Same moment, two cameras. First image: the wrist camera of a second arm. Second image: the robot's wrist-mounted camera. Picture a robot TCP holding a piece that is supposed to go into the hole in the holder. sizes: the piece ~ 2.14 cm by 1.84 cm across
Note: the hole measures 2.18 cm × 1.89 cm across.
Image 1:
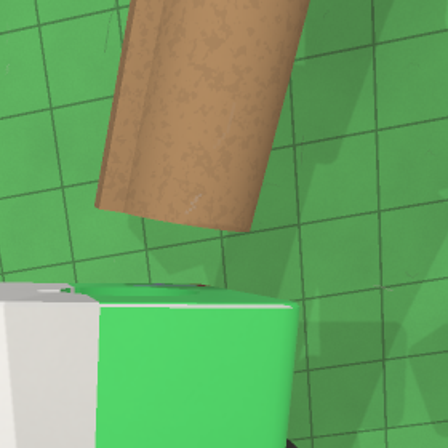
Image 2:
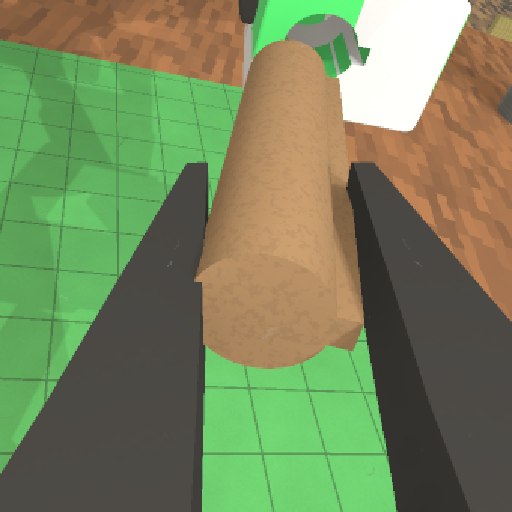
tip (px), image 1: [181, 220]
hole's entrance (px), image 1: [128, 291]
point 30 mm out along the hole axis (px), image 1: [138, 50]
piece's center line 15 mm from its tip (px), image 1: [207, 104]
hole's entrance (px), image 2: [320, 48]
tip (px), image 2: [287, 76]
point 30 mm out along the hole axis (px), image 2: [334, 115]
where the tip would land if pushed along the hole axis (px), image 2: [284, 57]
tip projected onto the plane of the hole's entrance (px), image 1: [177, 289]
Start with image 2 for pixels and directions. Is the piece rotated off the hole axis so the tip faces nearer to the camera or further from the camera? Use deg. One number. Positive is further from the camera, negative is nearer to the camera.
10.1
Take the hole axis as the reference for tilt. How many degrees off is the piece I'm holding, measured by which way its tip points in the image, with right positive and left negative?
3.8°
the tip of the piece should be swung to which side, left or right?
left
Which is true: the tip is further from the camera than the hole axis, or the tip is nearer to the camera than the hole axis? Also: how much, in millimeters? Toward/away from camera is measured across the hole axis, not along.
1 mm further
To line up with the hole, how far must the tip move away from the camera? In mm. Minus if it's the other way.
-1
